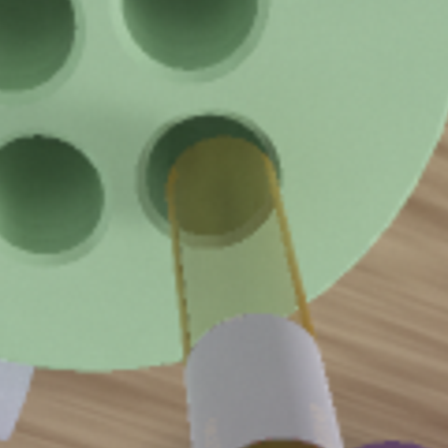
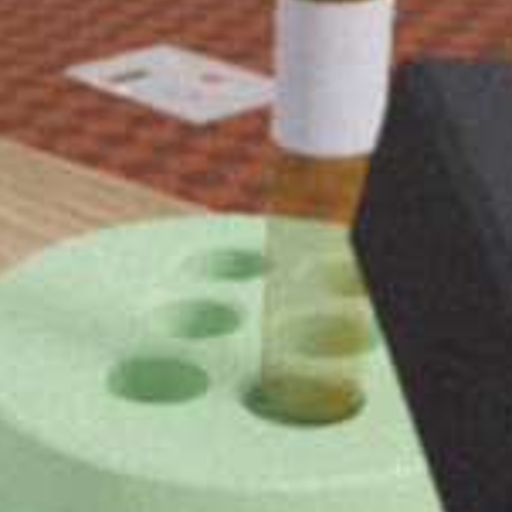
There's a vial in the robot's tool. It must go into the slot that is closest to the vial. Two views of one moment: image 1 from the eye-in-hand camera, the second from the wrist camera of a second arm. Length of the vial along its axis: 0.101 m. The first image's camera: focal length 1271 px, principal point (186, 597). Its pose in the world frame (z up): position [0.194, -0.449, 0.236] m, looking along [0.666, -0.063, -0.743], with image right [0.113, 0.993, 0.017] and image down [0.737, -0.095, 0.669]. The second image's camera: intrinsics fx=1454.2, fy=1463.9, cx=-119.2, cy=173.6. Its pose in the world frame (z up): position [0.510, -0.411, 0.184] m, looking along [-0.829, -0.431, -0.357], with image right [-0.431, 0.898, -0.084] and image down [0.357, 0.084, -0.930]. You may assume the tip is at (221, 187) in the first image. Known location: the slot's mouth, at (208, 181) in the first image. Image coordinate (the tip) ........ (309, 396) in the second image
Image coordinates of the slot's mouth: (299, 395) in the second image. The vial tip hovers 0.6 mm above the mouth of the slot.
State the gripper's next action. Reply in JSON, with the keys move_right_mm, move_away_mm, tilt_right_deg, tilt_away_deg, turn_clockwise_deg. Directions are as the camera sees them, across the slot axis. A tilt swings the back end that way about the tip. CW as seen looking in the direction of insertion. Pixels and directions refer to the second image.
{"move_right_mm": -1.7, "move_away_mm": 1.3, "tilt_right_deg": -2, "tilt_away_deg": 3, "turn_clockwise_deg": 0}
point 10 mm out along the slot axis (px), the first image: (210, 210)
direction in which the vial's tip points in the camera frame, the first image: [-0.06, -0.70, 0.72]
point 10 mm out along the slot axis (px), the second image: (300, 344)
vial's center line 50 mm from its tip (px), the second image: (326, 134)
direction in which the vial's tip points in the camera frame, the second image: [0.07, 0.91, 0.41]
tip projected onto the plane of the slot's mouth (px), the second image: (309, 399)
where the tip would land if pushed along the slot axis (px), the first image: (221, 186)
